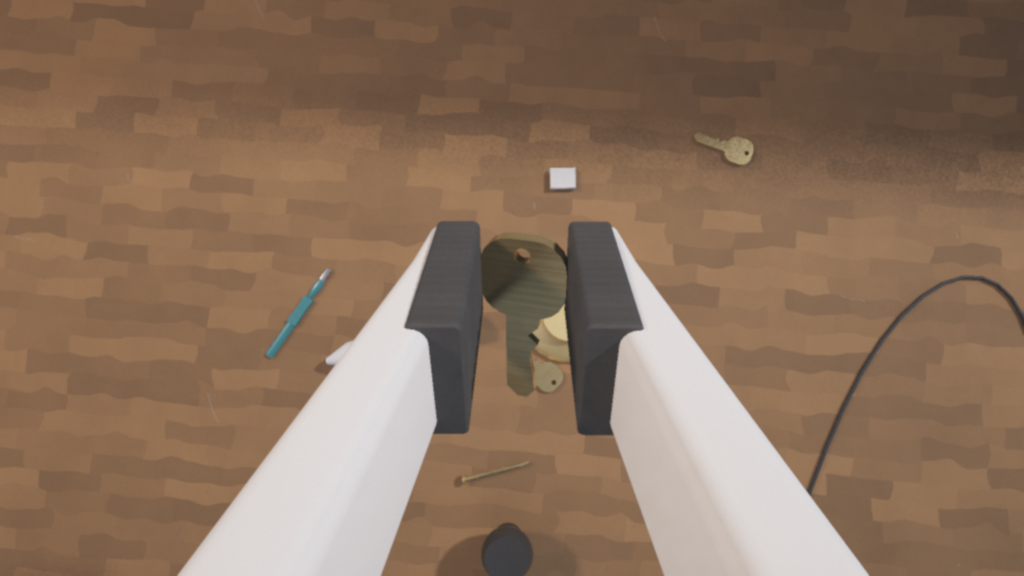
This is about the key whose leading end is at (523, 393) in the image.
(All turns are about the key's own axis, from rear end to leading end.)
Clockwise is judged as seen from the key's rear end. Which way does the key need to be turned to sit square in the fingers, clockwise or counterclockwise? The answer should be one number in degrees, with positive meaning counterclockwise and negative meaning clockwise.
15
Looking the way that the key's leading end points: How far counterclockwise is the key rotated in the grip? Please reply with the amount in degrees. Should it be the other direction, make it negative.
-15
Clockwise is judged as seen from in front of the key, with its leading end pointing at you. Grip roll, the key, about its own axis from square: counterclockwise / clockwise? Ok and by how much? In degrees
15 degrees counterclockwise
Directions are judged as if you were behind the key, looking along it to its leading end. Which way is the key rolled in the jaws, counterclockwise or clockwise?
clockwise
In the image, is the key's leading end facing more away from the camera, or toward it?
away
